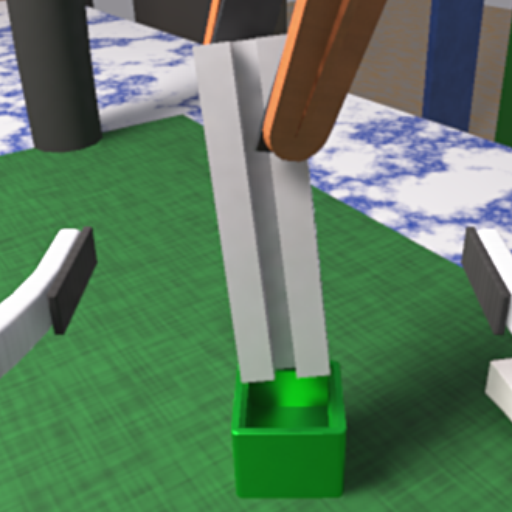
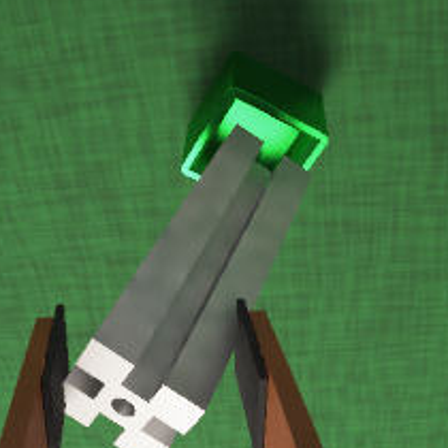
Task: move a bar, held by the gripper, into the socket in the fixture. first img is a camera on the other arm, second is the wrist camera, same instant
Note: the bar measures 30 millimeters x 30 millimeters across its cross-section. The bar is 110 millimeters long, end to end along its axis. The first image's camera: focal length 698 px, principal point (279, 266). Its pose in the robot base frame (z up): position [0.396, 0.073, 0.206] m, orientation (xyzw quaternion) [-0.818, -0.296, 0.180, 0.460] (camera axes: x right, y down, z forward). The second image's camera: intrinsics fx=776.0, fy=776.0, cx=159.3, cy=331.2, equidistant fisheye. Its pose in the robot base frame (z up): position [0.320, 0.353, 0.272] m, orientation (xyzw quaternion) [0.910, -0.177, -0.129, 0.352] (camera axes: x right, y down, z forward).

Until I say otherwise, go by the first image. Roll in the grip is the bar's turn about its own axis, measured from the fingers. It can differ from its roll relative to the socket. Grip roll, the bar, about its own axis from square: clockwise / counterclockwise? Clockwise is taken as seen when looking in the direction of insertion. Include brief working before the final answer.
Across its leading end, its midline runs from (245, 363) to (328, 356)
Square in the fingers, that would run from (248, 371) to (323, 348)
So it's rolled about 27° clockwise
Answer: Clockwise
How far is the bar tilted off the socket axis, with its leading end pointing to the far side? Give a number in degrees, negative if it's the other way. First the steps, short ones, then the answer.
If it were straight, the bar would be seen about 52° from end-on
It's seen about 66° from end-on
Its tail end leans 66 - 52 = 14° to the far side, so its leading end points to the near side
Answer: -14
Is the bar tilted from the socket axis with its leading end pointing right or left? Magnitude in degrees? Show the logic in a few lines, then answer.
Leading end at (287, 359)
50 mm back along its center line: (270, 224)
If it were straight, that would be at (284, 237)
The difference has a component of 14.6 px left
At about 3.03 px/mm, that's 14.6 / 3.03 = 4.8 mm
Its tail end leans asin(4.8 / 50) = 6° that way, so its leading end points right
Answer: Right, 6°
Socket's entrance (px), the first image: (288, 394)
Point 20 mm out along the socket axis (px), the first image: (287, 351)
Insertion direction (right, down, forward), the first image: [0.02, 0.86, 0.51]
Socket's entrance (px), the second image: (253, 154)
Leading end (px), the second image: (252, 179)
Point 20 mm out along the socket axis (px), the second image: (252, 184)
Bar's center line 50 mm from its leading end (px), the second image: (205, 263)
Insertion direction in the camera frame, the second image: [0.11, -0.69, 0.72]
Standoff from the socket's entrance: 16.0 mm
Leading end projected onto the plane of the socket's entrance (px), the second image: (253, 155)
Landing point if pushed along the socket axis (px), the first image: (287, 394)
